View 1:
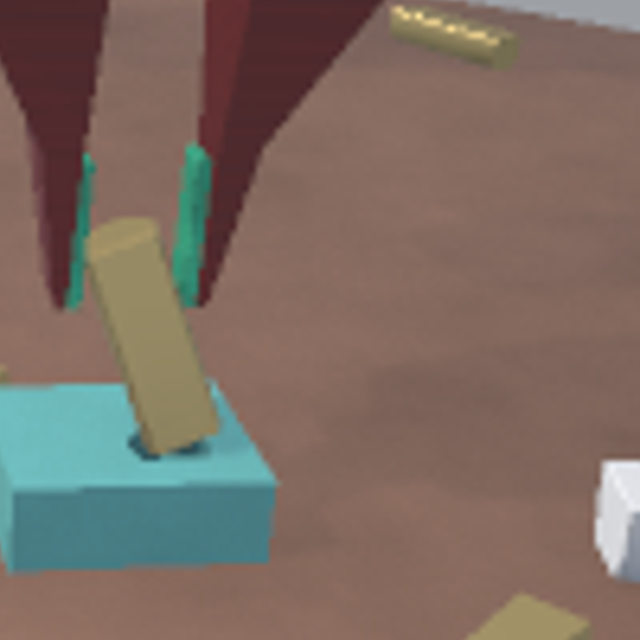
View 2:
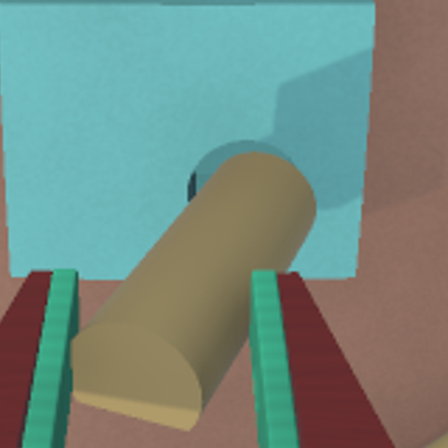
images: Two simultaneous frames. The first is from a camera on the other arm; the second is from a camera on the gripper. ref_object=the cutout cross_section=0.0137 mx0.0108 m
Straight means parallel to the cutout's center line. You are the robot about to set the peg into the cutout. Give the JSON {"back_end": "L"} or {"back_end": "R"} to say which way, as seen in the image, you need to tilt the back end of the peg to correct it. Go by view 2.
{"back_end": "R"}
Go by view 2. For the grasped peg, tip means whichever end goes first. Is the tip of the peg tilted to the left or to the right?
The tip is tilted to the right.
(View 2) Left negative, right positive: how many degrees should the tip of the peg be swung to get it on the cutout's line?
-22°
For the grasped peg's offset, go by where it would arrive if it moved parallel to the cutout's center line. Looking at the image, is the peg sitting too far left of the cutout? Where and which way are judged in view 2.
No
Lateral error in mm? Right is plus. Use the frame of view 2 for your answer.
1.8 mm
